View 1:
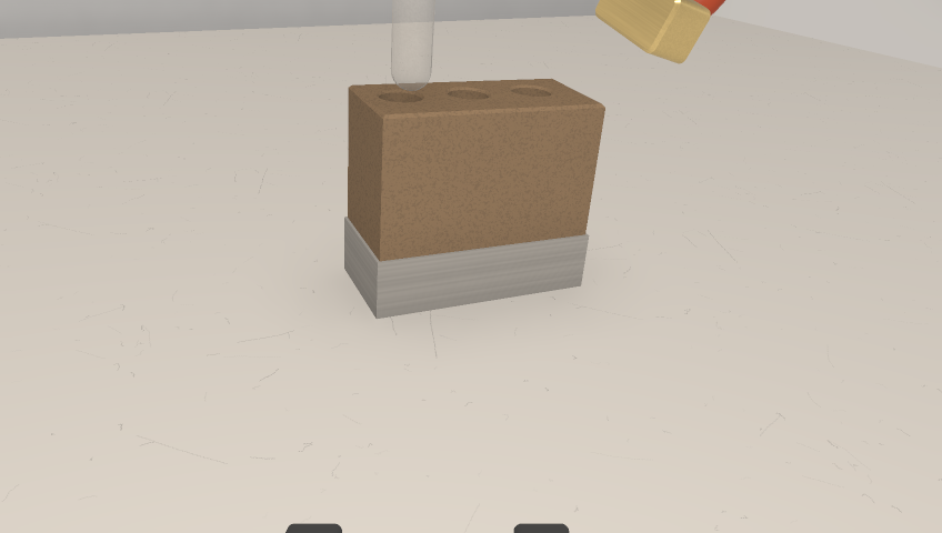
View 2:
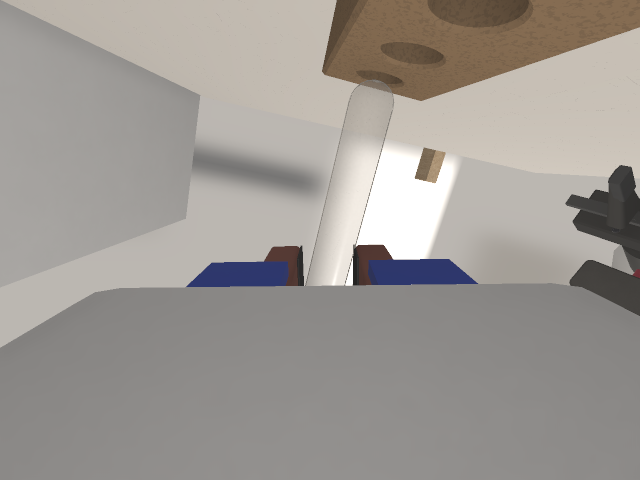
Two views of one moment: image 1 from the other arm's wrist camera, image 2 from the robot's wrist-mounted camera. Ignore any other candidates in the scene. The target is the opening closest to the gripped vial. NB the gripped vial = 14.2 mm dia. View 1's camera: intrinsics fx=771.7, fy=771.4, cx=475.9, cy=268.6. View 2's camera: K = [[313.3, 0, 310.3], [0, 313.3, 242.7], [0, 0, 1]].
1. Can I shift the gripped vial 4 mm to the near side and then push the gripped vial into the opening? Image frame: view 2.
No. That move goes the wrong way. Shift the gripped vial 4 mm to the far side. Then push it straight in.
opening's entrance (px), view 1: (400, 95)
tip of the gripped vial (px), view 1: (410, 89)
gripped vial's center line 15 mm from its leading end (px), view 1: (412, 46)
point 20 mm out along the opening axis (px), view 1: (402, 37)
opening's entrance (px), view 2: (378, 79)
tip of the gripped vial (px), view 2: (376, 81)
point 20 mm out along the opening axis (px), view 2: (362, 143)
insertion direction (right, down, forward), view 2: [0.22, -0.94, -0.26]
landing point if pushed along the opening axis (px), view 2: (378, 75)
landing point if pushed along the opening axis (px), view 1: (410, 94)
